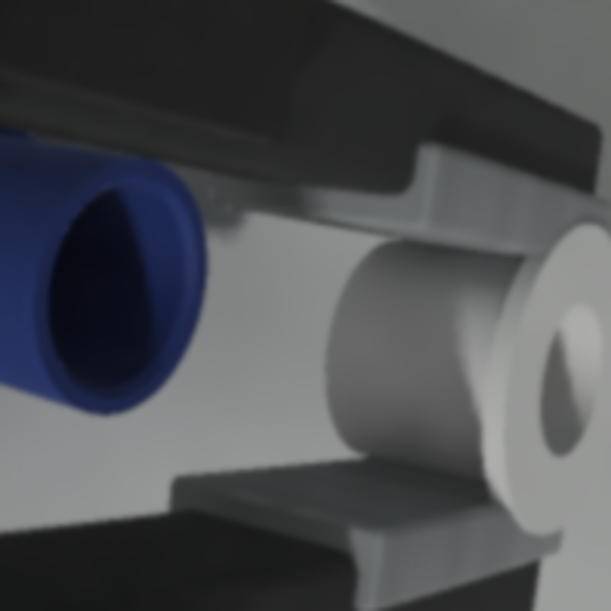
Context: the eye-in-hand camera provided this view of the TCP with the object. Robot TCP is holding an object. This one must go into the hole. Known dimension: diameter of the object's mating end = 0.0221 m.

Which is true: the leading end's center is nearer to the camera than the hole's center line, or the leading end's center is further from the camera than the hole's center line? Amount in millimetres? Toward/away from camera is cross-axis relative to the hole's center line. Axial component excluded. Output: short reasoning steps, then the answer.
Leading end at (384, 348), hole at (126, 288)
Gap along the axis ≈ 34.8 mm
Pushed straight in, it lands at (128, 288)
Its miss has a component of 2.1 px further from the camera
Scale that way ≈ 5.59 px/mm
Offset = 2.1 / 5.59 = 0.4 mm
=> 0.4 mm further
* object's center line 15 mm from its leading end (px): (518, 371)
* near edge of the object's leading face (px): (328, 335)
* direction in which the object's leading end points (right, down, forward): [-0.90, -0.12, 0.41]
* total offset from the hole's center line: 0.4 mm
